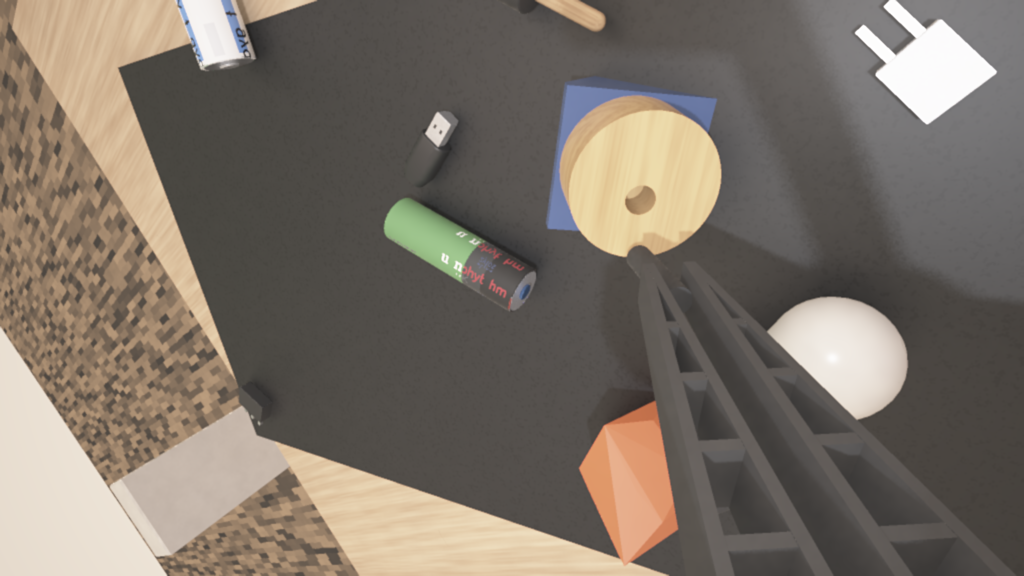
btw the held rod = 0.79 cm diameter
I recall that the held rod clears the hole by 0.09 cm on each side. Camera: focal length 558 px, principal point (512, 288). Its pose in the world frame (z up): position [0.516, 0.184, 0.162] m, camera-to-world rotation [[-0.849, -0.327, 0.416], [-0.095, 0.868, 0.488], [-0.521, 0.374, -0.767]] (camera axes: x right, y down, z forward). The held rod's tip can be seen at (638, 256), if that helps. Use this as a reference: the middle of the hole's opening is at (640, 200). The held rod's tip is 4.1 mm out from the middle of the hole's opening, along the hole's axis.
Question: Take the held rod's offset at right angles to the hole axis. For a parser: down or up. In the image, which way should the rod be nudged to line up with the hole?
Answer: up
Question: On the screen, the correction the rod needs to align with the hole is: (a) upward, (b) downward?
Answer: (a) upward
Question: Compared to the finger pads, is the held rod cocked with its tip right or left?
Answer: left
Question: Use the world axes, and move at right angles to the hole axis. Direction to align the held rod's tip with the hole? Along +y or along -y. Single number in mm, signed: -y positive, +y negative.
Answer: 17.3
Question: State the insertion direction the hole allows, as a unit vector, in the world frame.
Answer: [0.57, 0.00, -0.82]
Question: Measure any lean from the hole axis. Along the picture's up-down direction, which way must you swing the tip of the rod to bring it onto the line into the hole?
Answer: Upward
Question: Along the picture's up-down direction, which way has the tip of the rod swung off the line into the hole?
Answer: Downward
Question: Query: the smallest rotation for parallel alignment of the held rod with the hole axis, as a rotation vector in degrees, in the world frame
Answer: [-6, 1, -4]
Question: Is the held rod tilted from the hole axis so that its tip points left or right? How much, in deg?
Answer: left, 1°
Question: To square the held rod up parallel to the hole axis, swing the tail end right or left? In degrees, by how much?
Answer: left, 1°
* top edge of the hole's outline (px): (642, 185)
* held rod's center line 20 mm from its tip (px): (658, 279)
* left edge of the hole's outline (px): (625, 200)
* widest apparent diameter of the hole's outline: 32 px
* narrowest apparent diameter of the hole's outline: 28 px
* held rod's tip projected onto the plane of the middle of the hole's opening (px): (635, 251)
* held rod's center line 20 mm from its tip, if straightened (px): (656, 288)
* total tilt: 8°
